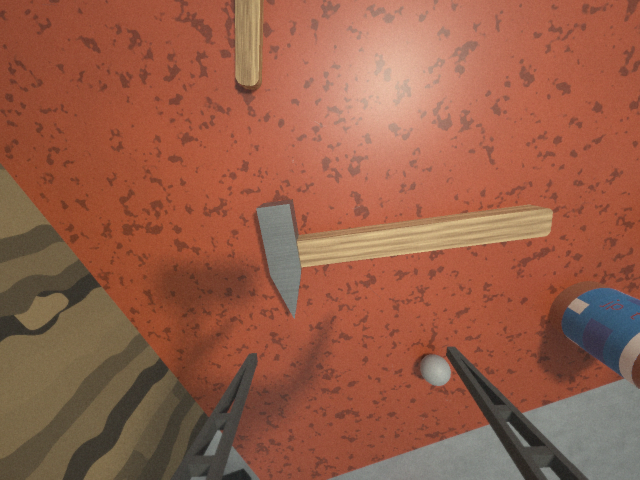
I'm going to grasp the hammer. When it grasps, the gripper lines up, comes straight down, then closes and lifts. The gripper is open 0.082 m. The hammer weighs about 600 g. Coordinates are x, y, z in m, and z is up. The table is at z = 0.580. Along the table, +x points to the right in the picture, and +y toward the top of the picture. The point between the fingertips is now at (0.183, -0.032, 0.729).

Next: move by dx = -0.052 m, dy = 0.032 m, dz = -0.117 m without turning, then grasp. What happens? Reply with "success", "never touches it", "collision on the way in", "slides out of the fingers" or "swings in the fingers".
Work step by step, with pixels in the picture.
Open fingertips: (224, 223) and (323, 219)
Their height above the table: 0.032 m
Way in: clear.
Between the pads: nothing. They close 0.004 m short of it.
Answer: never touches it

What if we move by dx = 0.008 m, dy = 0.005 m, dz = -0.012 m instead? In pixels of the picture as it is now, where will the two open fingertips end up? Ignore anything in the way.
(278, 329) and (452, 323)

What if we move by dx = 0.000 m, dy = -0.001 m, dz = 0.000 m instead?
(257, 359) and (446, 353)

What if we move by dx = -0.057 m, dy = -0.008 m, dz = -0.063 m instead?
(195, 300) and (316, 295)

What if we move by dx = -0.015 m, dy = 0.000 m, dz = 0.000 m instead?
(223, 357) and (412, 351)
